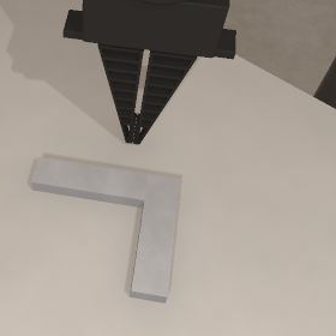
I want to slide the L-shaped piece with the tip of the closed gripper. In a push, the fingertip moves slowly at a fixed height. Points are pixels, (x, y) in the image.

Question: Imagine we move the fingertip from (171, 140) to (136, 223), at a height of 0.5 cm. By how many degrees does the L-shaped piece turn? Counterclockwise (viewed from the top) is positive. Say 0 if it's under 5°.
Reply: -21
